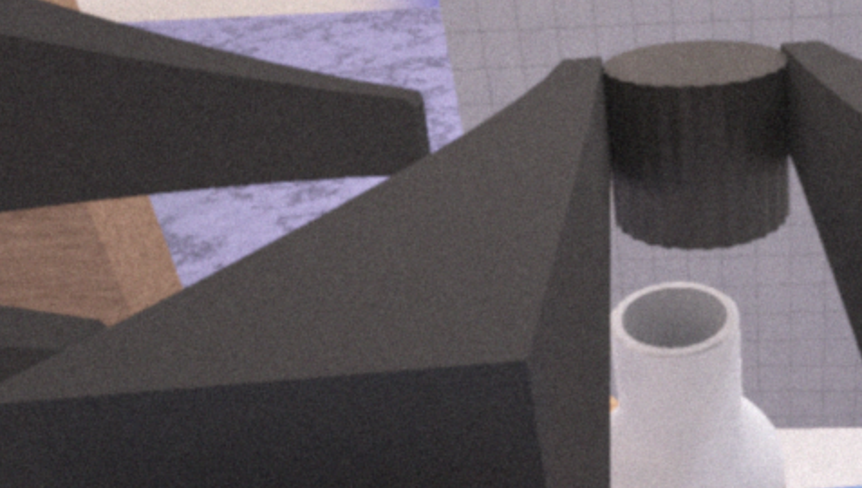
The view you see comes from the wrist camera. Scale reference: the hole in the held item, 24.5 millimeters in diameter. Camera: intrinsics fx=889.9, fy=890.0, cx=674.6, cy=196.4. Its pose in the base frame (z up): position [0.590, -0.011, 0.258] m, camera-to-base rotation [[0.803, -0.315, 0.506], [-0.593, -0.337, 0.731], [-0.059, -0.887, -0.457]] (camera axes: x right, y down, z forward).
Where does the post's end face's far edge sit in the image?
(673, 282)
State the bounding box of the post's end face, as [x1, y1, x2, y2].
[612, 282, 736, 354]
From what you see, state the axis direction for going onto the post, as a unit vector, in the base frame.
[0.00, 0.00, -1.00]
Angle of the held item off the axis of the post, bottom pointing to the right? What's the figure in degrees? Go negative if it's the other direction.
-1
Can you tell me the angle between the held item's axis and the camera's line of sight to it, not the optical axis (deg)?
66
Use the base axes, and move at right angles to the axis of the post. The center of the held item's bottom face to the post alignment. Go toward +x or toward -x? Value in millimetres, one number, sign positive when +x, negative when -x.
-6.1
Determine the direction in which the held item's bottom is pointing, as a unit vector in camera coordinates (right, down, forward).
[0.05, 0.92, 0.38]
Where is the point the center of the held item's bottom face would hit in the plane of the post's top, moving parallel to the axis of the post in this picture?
(706, 307)
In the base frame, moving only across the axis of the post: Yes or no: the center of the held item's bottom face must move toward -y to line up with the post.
No
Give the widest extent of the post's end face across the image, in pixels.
124
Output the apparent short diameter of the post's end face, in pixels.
71
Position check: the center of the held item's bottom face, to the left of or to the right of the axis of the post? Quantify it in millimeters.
5.9 mm right
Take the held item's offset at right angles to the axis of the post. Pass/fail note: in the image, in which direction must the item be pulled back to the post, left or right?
Left
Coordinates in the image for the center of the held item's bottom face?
(701, 212)
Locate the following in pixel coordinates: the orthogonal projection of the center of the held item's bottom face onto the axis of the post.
(667, 220)
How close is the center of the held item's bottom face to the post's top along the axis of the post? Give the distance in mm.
19.8 mm
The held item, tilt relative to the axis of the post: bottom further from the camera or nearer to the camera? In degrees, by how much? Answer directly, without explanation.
5° nearer
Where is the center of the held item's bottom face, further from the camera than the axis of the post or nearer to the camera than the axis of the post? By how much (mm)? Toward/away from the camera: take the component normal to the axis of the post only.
2.1 mm further
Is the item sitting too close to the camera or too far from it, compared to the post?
Too far
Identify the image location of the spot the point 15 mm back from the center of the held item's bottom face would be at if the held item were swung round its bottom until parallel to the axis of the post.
(697, 132)
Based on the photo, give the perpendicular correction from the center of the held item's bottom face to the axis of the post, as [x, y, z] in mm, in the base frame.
[-6.1, 1.7, 0.0]
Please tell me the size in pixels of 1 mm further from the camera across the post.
3.2
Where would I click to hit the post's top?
(674, 316)
